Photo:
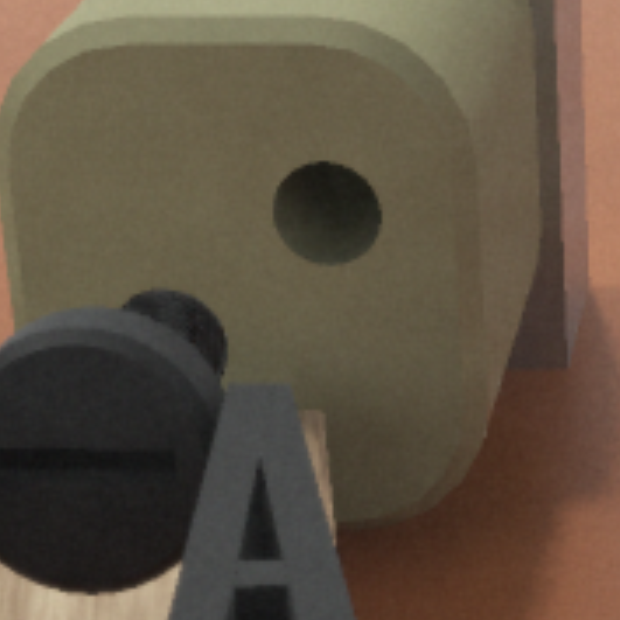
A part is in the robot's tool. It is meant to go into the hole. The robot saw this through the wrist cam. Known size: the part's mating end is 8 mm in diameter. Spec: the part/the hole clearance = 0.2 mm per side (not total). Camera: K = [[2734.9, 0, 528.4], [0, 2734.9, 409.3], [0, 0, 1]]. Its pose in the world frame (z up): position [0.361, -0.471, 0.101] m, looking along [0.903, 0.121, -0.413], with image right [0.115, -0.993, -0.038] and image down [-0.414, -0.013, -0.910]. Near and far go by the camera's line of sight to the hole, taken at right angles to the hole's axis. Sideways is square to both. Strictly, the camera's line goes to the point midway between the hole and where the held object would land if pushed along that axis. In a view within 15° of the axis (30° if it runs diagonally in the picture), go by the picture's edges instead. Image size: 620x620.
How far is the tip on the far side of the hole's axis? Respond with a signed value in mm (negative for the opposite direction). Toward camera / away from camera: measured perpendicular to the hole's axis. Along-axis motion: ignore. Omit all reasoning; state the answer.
-1.8
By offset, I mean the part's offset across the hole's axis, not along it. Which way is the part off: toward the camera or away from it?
Toward the camera, 1.8 mm.
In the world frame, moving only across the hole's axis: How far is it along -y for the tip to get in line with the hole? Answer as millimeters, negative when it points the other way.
+3.3
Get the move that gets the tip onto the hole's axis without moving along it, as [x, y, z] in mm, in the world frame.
[0.0, -3.3, -4.2]
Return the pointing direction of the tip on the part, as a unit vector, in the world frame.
[0.99, 0.07, -0.16]
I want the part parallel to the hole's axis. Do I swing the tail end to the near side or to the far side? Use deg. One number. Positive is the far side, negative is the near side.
+9.7
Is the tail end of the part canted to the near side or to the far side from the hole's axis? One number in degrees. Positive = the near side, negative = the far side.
+9.7
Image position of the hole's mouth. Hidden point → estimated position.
(326,213)
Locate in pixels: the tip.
(168,347)
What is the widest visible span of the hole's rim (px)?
111
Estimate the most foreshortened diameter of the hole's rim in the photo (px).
101
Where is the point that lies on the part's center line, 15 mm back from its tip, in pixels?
(121,411)
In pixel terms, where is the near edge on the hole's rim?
(352,169)
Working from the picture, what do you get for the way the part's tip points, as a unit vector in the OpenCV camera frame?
[0.05, -0.27, 0.96]
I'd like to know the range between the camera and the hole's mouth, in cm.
20.7 cm
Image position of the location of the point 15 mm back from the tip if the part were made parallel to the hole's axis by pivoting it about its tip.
(108,449)
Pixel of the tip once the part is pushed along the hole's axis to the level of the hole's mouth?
(279,161)
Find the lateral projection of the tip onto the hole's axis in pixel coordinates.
(225,408)
